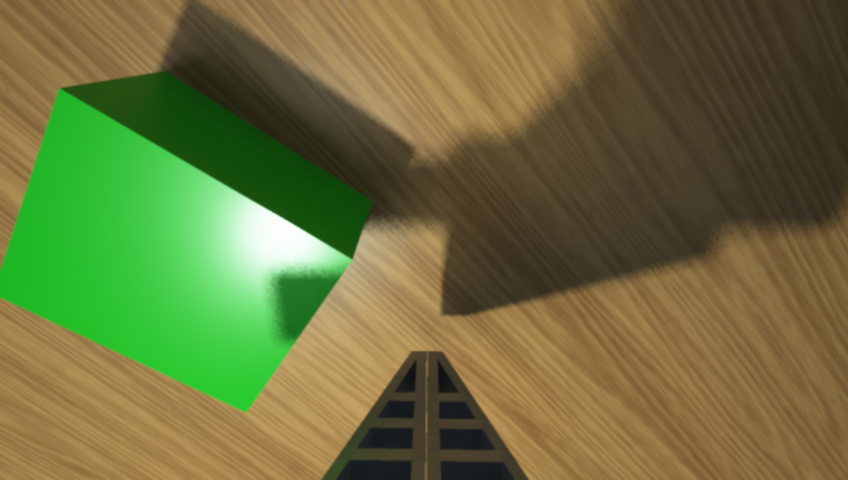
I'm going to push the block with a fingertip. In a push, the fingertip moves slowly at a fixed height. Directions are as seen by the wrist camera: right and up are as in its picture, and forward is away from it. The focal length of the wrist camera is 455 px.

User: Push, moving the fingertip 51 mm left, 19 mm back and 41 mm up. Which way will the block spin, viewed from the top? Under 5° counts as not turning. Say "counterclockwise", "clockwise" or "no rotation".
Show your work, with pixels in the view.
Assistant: The push goes from (427, 368) to (240, 234).
In the view, it goes mostly left.
The center of mass is at (205, 241). Projected to the push's height, it's at (197, 249).
The push's line passes above the center of mass.
Pushing left, above the center of mass, turns it counterclockwise.
Answer: counterclockwise
